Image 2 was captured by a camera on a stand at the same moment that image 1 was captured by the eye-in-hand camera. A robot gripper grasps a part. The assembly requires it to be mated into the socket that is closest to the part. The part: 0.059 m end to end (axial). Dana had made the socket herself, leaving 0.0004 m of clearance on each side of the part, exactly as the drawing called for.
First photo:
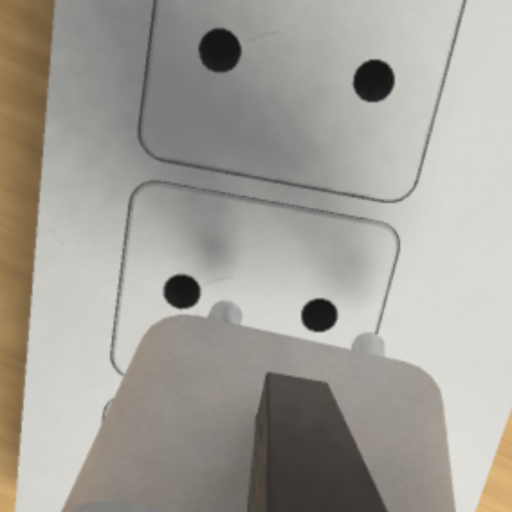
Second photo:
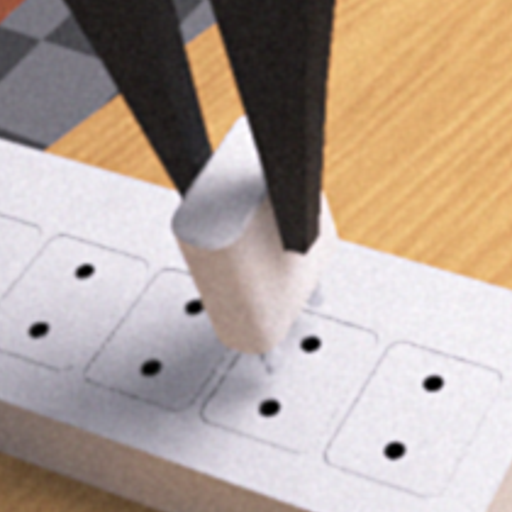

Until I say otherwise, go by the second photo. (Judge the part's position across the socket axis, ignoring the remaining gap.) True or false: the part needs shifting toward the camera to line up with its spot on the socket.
True
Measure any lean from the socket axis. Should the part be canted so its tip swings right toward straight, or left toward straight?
Left
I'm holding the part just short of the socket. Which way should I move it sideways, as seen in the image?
Left.
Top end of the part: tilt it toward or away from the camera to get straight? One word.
away
